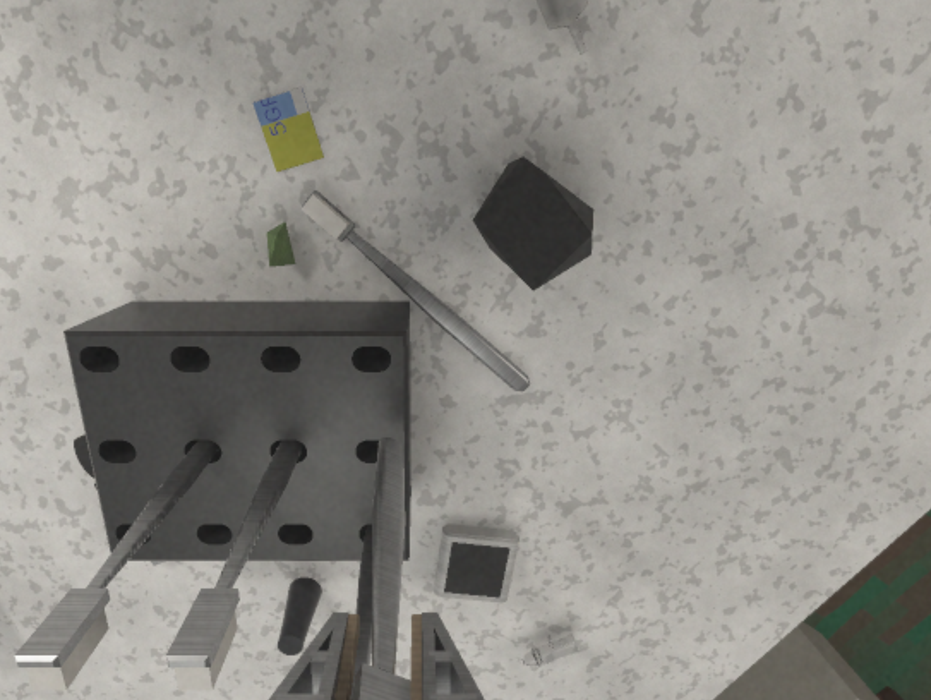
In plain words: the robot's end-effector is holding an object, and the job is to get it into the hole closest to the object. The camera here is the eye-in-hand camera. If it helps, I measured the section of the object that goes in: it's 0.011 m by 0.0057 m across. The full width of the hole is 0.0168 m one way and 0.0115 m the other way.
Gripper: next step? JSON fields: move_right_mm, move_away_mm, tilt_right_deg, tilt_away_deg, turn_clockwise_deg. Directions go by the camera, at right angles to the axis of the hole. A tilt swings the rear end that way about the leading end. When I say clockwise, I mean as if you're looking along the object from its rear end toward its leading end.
{"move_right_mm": -6.8, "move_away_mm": 12.1, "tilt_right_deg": -1, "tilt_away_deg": 4, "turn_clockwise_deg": -26}

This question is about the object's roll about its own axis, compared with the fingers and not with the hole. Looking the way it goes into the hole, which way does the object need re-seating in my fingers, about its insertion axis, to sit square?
Counterclockwise

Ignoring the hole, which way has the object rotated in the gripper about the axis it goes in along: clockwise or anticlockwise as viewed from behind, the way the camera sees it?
clockwise
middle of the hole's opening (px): [374, 451]
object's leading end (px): [391, 442]
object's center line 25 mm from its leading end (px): [390, 467]
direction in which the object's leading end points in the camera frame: [-0.04, -0.25, 0.97]
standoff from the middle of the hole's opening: 12.5 mm
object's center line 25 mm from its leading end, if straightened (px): [388, 472]
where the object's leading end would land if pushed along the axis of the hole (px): [392, 429]
